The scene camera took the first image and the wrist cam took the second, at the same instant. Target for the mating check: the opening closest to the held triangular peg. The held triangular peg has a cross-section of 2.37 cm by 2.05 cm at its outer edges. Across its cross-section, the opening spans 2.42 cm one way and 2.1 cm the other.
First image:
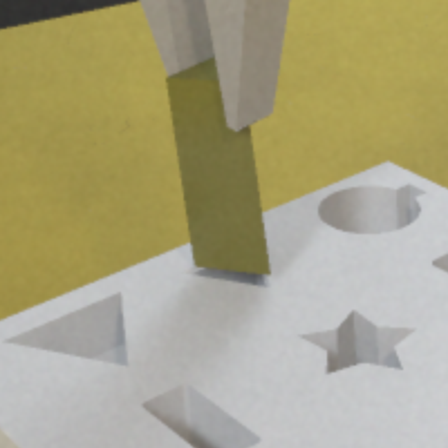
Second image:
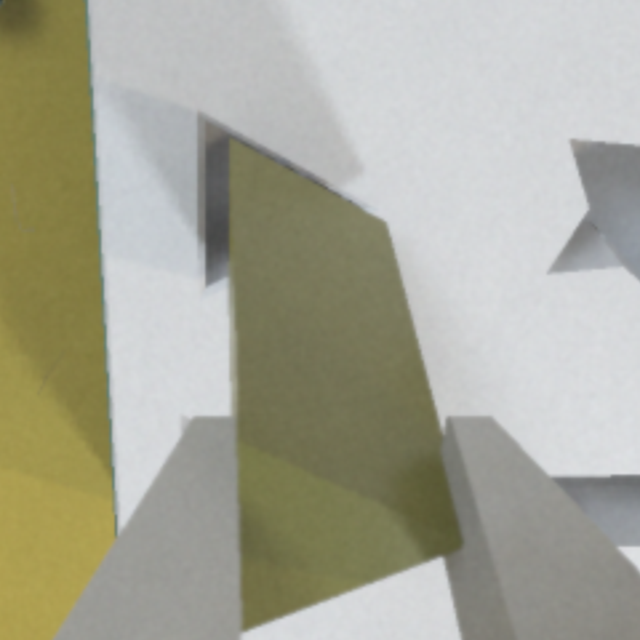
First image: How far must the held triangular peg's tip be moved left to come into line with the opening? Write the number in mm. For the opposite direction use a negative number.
2

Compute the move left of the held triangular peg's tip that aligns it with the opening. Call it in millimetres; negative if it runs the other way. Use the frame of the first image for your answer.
2

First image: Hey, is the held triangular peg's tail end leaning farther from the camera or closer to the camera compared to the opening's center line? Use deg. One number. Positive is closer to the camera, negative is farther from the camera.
2

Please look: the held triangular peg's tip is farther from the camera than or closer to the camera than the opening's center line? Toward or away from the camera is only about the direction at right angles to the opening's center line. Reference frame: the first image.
closer

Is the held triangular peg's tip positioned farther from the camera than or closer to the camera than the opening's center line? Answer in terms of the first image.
closer

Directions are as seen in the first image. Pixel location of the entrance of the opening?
(236, 266)

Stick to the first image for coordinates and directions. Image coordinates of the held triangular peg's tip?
(241, 257)

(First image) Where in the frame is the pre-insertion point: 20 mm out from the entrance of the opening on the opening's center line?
(232, 201)

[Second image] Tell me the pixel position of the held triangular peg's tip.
(281, 222)

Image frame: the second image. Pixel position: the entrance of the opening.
(257, 209)

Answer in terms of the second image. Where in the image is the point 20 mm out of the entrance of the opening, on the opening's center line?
(265, 277)

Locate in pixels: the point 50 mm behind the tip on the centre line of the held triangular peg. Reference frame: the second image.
(308, 483)

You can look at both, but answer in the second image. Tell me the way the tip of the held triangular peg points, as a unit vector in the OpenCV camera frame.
[0.00, -0.58, 0.82]

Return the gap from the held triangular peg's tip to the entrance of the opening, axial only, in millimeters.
4 mm

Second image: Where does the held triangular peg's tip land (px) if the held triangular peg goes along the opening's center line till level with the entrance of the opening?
(279, 210)

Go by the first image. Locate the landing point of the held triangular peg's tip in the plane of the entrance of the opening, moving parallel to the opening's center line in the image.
(242, 270)

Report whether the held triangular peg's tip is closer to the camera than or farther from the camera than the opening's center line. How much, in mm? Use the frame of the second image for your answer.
0 mm

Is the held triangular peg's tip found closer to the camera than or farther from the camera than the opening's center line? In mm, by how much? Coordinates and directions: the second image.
0 mm
